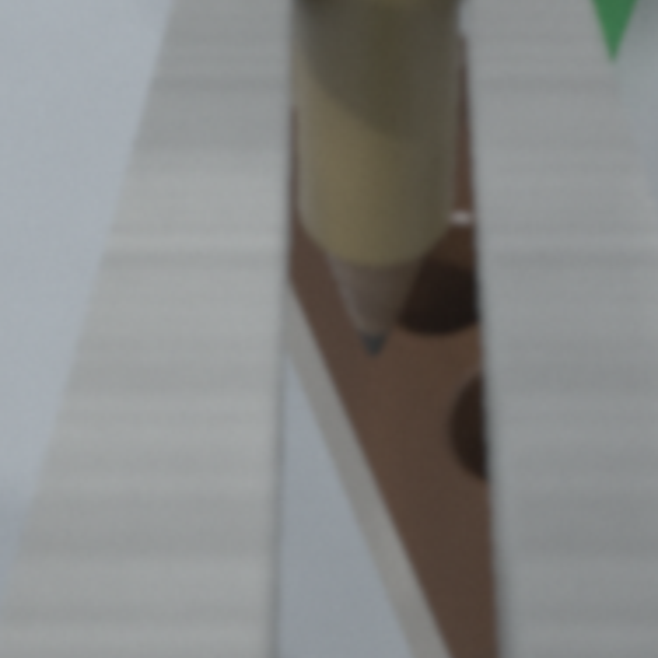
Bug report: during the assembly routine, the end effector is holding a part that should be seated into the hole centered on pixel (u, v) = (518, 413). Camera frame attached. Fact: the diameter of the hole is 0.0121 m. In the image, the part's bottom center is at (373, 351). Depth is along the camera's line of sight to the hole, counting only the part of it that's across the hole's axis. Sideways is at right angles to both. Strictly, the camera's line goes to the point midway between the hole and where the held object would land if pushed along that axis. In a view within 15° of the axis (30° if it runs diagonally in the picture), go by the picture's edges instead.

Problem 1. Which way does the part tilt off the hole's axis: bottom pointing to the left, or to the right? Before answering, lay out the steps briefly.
Bottom at (373, 351)
30 mm back along its center line: (377, 83)
If it were straight, that would be at (232, 95)
The difference has a component of 134.1 px to the right
At about 15.04 px/mm, that's 134.1 / 15.04 = 8.9 mm
Its rear end leans asin(8.9 / 30) = 17° that way, so its bottom points to the left
So: left
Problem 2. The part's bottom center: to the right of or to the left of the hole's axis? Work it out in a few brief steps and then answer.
Bottom at (373, 351), hole at (518, 413)
Gap along the axis ≈ 16.3 mm
Pushed straight in, it lands at (437, 467)
Its miss has a component of 96.6 px to the left
Scale that way ≈ 12.42 px/mm
Offset = 96.6 / 12.42 = 7.8 mm
So: left
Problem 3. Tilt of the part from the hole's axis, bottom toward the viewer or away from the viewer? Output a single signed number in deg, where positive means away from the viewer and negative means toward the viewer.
8
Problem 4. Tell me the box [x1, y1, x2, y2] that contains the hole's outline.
[447, 350, 591, 480]
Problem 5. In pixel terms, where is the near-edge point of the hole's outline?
(549, 470)
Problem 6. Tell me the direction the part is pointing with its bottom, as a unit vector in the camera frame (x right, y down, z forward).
[0.00, 0.77, 0.64]
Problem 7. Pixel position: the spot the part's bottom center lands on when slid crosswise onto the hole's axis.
(460, 295)
